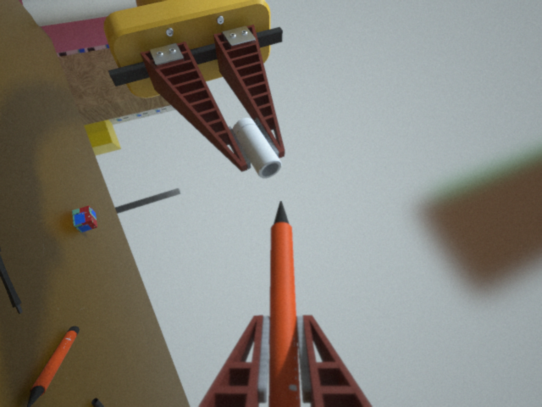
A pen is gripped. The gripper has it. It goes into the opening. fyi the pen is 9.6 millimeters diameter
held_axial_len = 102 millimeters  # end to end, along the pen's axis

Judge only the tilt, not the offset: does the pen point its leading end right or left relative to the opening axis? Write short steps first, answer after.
Leading end at (280, 201)
50 mm back along its center line: (282, 302)
If it were straight, that would be at (339, 295)
The difference has a component of 48.3 px left
At about 2.57 px/mm, that's 48.3 / 2.57 = 18.8 mm
Its tail end leans asin(18.8 / 50) = 22° that way, so its leading end points right
So: right

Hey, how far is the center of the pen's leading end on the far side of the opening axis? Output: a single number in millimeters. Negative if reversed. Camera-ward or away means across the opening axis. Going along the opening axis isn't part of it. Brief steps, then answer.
Leading end at (280, 201), opening at (270, 169)
Gap along the axis ≈ 20.6 mm
Pushed straight in, it lands at (261, 170)
Its miss has a component of 3.8 px closer to the camera
Scale that way ≈ 1.05 px/mm
Offset = 3.8 / 1.05 = 3.6 mm
So: -3.6

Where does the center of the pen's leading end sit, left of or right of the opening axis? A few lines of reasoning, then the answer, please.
Leading end at (280, 201), opening at (270, 169)
Gap along the axis ≈ 20.6 mm
Pushed straight in, it lands at (261, 170)
Its miss has a component of 7.7 px left
Scale that way ≈ 1.93 px/mm
Offset = 7.7 / 1.93 = 4.0 mm
So: left

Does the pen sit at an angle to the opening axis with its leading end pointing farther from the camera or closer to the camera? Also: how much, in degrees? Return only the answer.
21° farther

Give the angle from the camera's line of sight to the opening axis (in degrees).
58

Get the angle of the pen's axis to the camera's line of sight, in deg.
48

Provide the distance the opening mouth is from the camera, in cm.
15.6 cm

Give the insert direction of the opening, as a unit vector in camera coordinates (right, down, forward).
[-0.46, -0.77, 0.45]
